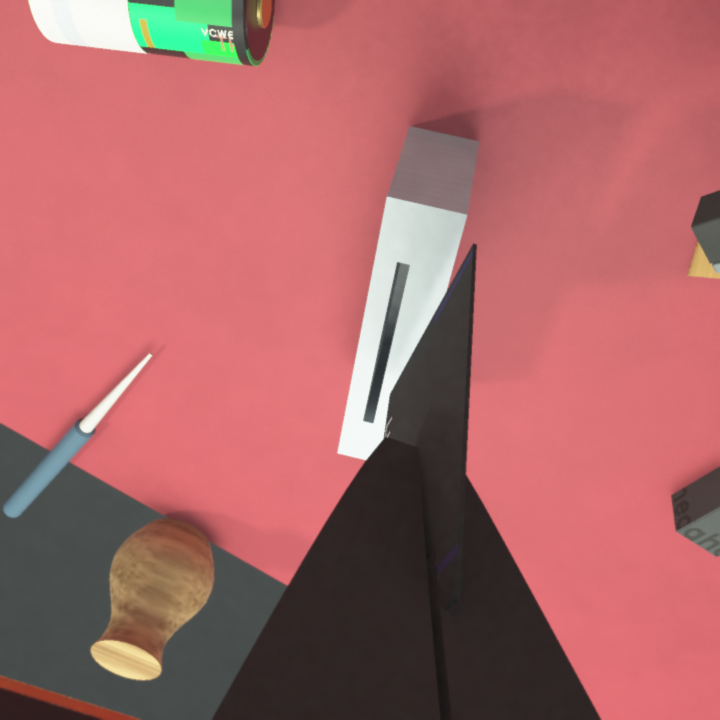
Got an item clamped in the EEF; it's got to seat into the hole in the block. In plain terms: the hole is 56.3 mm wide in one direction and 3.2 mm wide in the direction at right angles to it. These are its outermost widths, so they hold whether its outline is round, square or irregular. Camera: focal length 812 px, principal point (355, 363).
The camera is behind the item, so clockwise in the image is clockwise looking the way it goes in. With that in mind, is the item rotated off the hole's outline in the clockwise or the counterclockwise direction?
It's rotated off in the clockwise direction.
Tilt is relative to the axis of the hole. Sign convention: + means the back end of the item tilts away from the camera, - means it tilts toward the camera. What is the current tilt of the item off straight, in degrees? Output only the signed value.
+4
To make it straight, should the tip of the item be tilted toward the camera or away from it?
The tip should be tilted 4° away from the camera.
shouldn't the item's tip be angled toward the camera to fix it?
no
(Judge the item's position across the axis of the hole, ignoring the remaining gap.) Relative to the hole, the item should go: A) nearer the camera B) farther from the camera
B
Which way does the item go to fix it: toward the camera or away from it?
Away from the camera, 16 mm.
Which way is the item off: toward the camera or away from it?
Toward the camera, 16 mm.
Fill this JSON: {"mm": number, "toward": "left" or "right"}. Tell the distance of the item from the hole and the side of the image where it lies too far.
{"mm": 10, "toward": "right"}
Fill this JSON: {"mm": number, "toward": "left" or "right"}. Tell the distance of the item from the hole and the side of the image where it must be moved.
{"mm": 10, "toward": "left"}
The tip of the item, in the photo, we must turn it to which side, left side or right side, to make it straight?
right
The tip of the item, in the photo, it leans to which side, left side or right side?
left
